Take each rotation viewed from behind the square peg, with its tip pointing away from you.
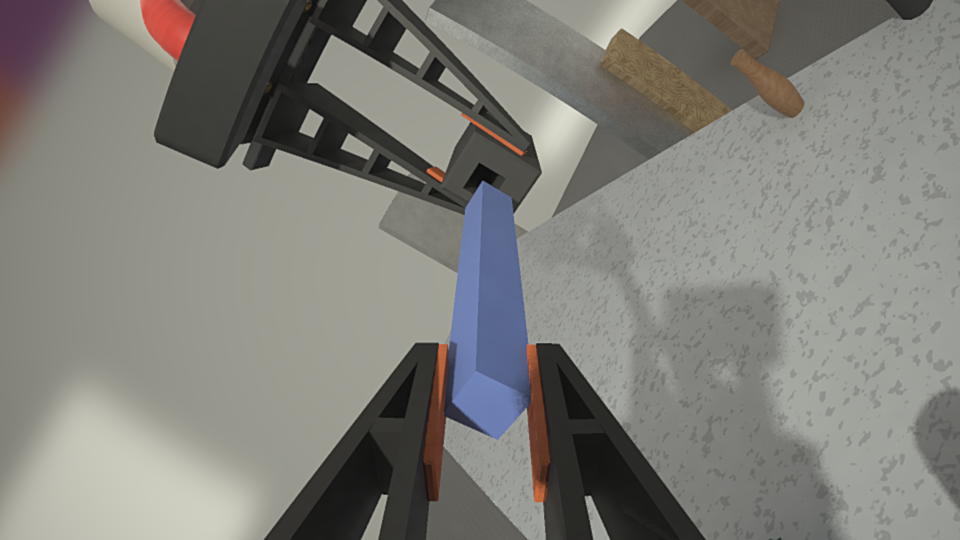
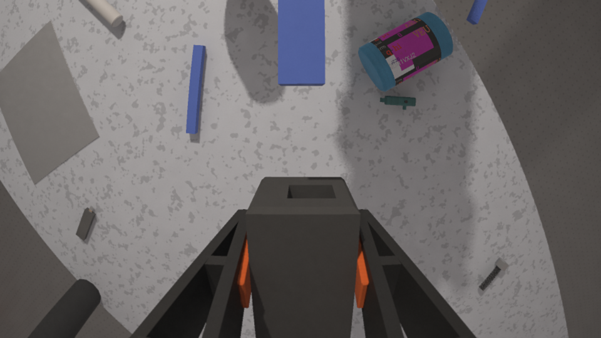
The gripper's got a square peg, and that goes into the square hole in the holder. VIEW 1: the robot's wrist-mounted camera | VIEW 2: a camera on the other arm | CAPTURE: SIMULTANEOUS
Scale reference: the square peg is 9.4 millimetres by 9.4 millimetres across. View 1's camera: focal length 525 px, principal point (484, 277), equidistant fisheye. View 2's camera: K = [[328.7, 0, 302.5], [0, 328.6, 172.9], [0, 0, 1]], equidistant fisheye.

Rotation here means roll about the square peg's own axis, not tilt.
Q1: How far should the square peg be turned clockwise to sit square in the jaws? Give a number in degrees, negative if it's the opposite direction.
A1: -31.3
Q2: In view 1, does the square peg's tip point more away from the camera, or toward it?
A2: away
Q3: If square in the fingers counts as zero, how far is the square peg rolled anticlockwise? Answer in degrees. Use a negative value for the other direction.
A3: -31.3
